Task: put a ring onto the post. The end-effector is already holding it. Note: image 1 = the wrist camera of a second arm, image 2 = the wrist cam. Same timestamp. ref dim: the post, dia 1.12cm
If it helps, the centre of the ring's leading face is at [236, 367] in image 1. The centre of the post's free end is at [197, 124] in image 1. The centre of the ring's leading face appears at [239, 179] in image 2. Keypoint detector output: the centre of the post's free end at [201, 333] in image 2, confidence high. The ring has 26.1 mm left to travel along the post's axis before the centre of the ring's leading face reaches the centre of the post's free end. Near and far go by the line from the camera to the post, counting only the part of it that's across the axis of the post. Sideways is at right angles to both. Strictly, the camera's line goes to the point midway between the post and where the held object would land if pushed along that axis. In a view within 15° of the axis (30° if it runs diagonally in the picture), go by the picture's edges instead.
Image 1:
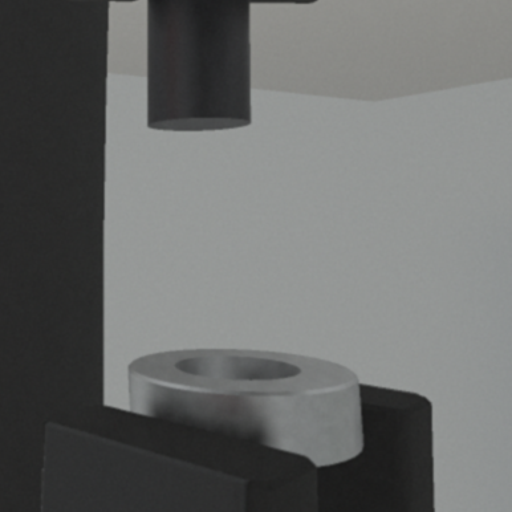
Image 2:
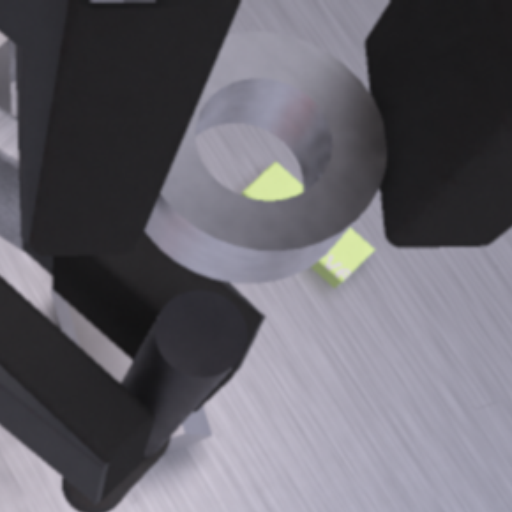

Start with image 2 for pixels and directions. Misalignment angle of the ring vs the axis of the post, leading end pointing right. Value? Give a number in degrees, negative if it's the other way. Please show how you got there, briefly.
Leading end at [239, 179]
10 mm back along its center line: [278, 113]
If it were straight, that would be at [274, 117]
The difference has a component of 3.8 px right
At about 11.9 px/mm, that's 3.8 / 11.9 = 0.3 mm
Its rear end leans asin(0.3 / 10) = 2° that way, so its leading end points left
Answer: -2

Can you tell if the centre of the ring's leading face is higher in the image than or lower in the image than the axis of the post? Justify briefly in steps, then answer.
Leading end at [239, 179], post at [201, 333]
Gap along the axis ≈ 26.1 mm
Pushed straight on, it lands at [175, 290]
Its miss has a component of 42.9 px up in the image
Scale that way ≈ 7.74 px/mm
Offset = 42.9 / 7.74 = 5.5 mm
Answer: Higher

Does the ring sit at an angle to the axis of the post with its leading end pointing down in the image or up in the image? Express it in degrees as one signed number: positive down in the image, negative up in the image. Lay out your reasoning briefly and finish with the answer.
Leading end at [239, 179]
10 mm back along its center line: [278, 113]
If it were straight, that would be at [274, 117]
The difference has a component of 4.2 px up in the image
At about 10.76 px/mm, that's 4.2 / 10.76 = 0.4 mm
Its rear end leans asin(0.4 / 10) = 2° that way, so its leading end points down in the image
Answer: 2
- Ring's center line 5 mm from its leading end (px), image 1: [239, 416]
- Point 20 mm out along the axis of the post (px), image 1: [198, 300]
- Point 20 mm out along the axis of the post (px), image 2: [252, 261]
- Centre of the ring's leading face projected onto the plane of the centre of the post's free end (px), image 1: [233, 117]
